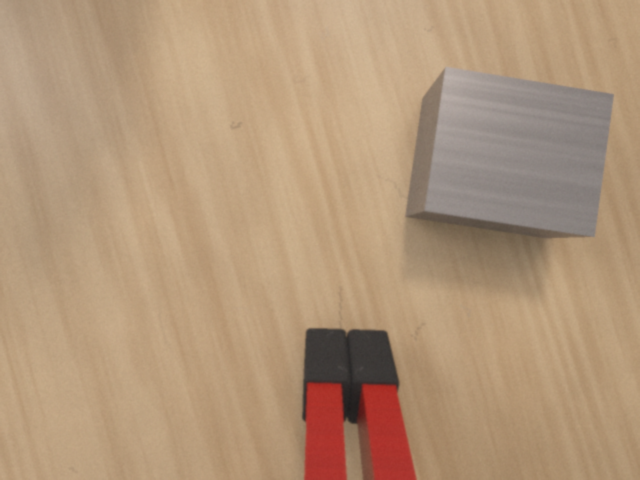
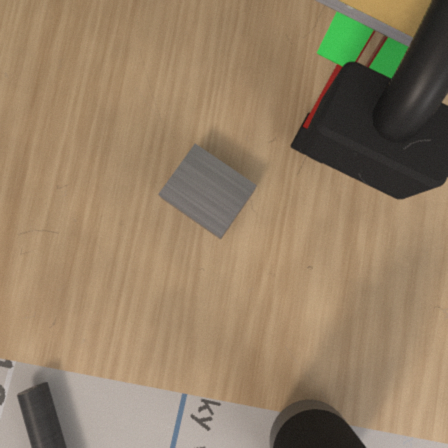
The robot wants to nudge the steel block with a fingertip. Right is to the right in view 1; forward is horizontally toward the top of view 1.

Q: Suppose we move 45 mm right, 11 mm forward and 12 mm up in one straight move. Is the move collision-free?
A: Yes

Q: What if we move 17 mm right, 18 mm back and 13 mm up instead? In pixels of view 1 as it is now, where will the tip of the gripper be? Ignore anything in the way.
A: [419, 440]
